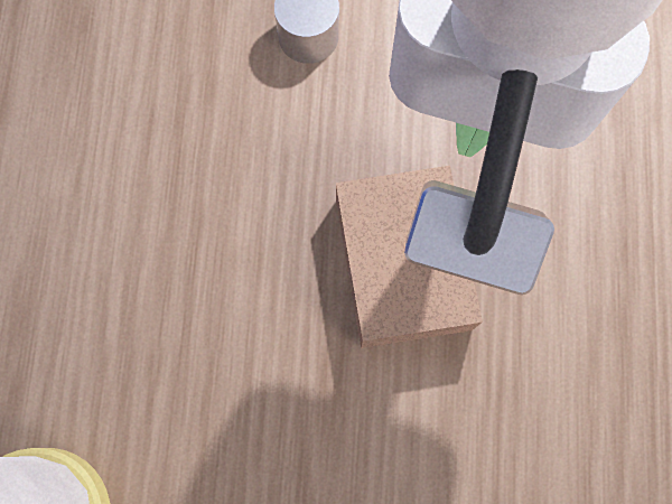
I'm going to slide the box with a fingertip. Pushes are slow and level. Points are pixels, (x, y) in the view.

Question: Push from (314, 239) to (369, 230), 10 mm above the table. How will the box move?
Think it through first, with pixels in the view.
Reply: In the view, it goes mostly right.
The center of mass is at (405, 257).
The push's line passes above the center of mass.
Pushing right, above the center of mass, turns it clockwise.
Answer: It slides, and turns clockwise by about 15° (seen from above).
